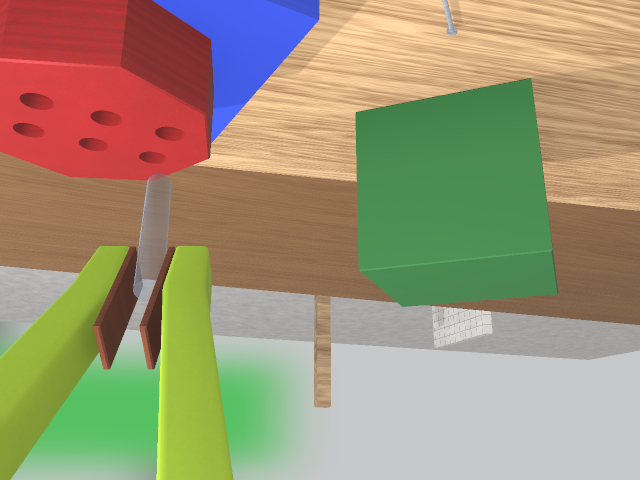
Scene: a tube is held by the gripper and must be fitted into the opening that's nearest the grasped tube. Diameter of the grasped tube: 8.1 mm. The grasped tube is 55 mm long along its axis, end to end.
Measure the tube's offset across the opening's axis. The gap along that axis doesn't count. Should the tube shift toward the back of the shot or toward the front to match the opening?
Toward the front
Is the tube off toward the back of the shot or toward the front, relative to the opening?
Toward the back
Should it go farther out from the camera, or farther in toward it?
Farther in toward the camera, 2.7 mm.
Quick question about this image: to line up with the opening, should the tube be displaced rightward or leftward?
It should be displaced rightward.
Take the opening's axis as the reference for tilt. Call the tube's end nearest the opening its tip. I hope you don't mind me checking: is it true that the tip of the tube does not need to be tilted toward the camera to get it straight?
No
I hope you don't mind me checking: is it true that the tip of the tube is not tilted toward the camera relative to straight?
Yes
